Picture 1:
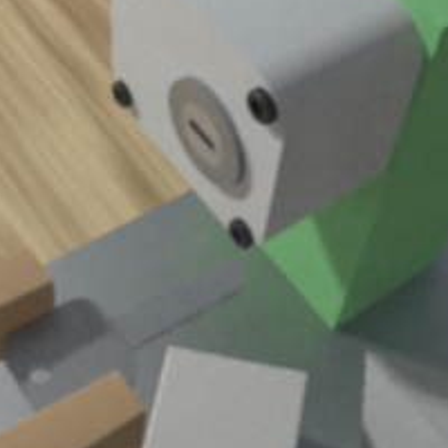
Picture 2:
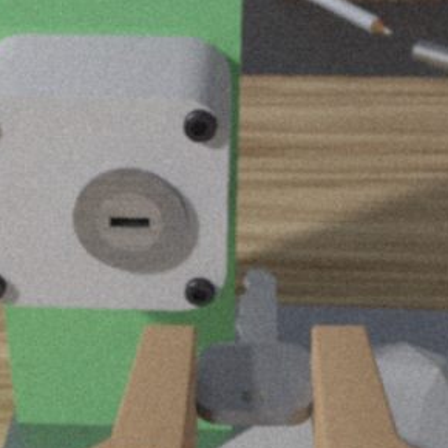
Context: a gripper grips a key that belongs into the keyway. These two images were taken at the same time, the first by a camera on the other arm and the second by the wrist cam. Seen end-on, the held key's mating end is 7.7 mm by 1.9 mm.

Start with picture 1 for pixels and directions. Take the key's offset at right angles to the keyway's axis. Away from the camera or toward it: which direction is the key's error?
Toward the camera.

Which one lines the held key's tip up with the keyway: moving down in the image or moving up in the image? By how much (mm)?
up, 25.5 mm

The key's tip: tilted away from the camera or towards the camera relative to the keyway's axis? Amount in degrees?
away, 2 degrees

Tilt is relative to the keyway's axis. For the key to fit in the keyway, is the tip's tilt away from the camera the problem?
Yes

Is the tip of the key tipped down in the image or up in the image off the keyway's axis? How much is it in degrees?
down, 2 degrees
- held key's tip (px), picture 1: [240, 268]
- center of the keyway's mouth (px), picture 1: [202, 134]
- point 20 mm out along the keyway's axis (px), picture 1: [114, 179]
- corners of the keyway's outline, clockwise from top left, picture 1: [190, 117], [214, 144], [213, 152], [189, 125]
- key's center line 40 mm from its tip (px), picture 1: [48, 371]
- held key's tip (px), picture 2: [256, 273]
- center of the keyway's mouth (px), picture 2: [129, 222]
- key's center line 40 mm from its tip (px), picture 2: [254, 397]
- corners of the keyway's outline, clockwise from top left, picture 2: [109, 216], [149, 217], [149, 228], [109, 227]
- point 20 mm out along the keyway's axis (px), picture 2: [118, 275]
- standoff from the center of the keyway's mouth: 9.5 mm
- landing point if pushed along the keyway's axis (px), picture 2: [256, 248]
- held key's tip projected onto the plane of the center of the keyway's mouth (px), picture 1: [280, 244]
